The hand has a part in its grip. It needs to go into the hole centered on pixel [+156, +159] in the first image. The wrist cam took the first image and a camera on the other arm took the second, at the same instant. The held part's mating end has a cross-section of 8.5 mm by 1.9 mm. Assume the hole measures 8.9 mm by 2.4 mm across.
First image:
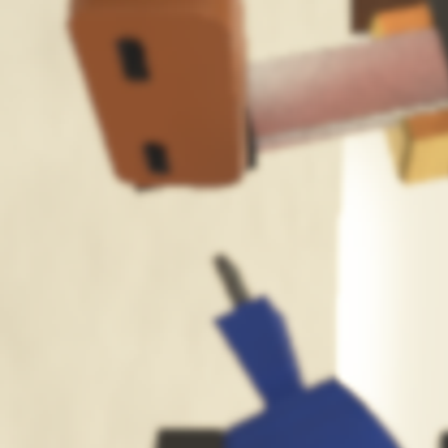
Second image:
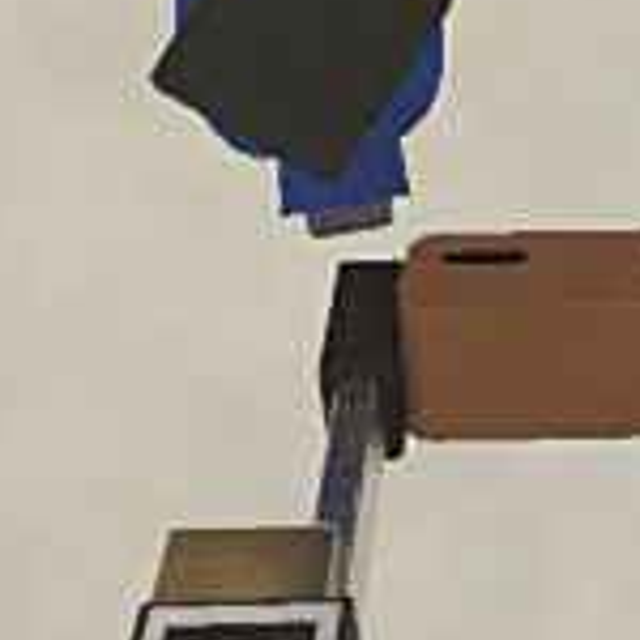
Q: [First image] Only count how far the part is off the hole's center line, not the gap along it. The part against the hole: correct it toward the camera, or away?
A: toward the camera

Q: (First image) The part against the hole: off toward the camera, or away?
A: away

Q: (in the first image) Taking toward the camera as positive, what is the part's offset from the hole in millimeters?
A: -11.8 mm

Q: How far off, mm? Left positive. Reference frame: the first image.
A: -8.4 mm

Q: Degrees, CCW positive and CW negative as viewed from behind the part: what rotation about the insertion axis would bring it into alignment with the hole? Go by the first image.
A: -12°

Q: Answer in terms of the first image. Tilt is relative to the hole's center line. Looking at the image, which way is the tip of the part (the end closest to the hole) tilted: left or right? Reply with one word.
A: left
